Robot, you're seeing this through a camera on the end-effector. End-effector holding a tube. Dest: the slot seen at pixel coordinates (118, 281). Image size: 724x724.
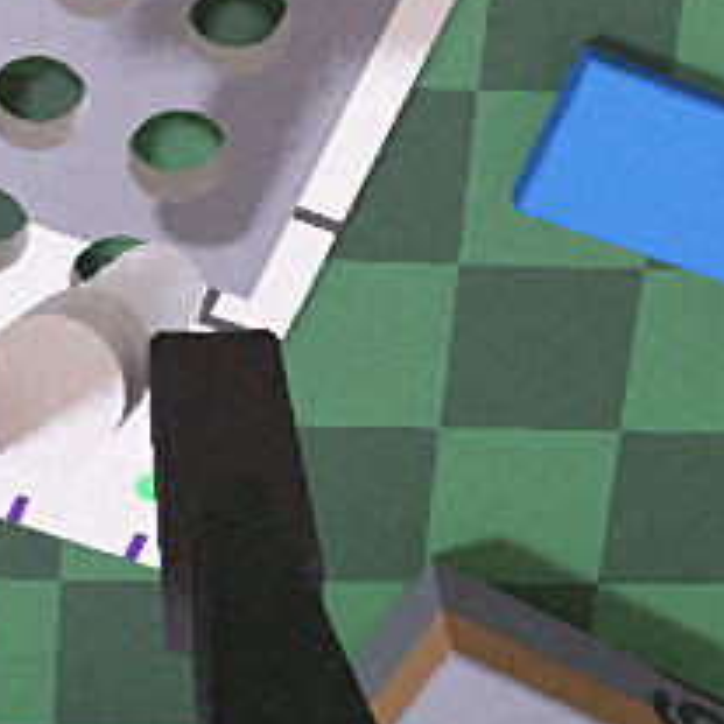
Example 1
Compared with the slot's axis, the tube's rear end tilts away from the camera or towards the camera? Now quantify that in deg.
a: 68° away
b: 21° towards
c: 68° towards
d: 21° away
b
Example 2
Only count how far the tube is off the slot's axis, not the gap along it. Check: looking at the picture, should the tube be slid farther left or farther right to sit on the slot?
Farther left
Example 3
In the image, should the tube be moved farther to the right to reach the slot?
No
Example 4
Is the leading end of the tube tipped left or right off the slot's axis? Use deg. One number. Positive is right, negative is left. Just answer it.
+10
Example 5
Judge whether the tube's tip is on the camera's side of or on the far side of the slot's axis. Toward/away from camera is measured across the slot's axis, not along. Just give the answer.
camera's side
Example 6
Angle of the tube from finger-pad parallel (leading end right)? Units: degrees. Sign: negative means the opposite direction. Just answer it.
+12
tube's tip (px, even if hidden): [155, 292]
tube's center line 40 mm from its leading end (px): [71, 370]
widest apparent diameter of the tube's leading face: 90 px
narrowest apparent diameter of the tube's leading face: 88 px
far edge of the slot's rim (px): [119, 325]
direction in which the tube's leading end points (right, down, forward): [0.08, 0.02, 1.00]
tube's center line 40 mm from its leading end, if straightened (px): [162, 538]
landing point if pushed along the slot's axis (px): [154, 236]
